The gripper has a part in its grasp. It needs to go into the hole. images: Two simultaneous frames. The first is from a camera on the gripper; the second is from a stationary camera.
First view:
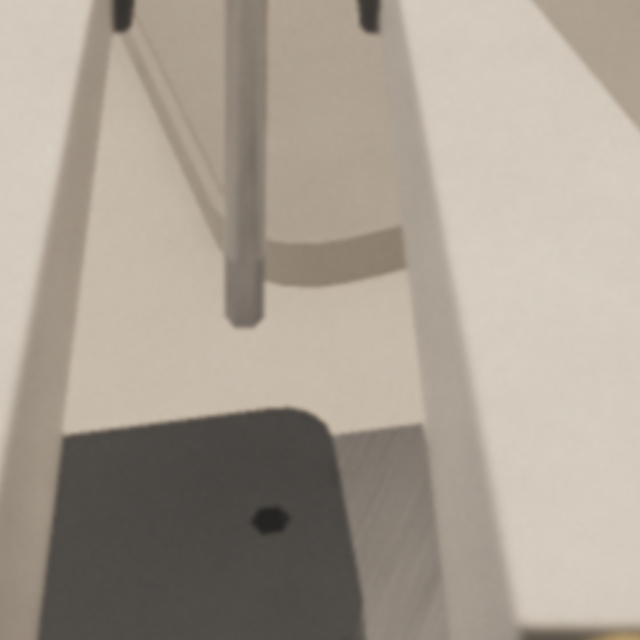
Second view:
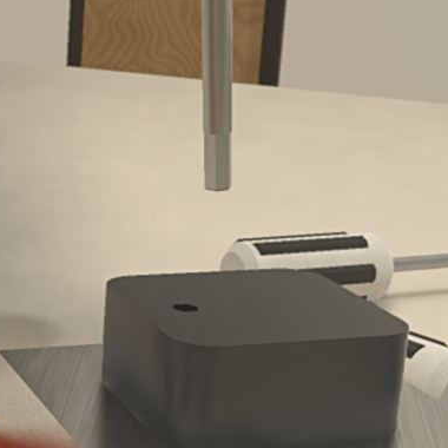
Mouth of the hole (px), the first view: (270, 520)
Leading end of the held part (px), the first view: (244, 319)
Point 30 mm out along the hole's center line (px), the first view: (247, 327)
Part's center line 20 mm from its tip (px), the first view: (245, 181)
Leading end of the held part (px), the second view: (218, 188)
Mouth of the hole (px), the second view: (185, 307)
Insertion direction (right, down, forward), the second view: [-0.04, 0.97, 0.24]
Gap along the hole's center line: 24 mm
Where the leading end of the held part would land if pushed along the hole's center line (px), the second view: (206, 323)
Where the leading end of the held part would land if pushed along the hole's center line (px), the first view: (262, 470)
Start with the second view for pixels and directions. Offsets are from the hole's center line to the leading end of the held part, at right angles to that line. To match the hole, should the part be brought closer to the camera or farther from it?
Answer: Farther
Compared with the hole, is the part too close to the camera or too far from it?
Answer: Too close
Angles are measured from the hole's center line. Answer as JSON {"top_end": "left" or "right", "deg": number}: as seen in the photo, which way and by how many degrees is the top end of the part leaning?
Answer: {"top_end": "left", "deg": 5.0}
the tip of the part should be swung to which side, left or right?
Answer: left
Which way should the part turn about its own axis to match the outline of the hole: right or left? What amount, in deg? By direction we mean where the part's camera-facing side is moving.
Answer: 5.0° right
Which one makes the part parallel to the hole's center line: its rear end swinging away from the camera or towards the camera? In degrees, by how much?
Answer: 2.8° away
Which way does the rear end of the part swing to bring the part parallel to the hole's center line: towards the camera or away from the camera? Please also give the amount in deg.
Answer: 2.8° away
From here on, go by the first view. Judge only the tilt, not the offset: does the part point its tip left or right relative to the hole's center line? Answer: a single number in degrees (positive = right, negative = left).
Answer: -5.7
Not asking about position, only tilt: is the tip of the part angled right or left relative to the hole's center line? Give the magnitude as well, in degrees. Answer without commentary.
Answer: 5.7° left
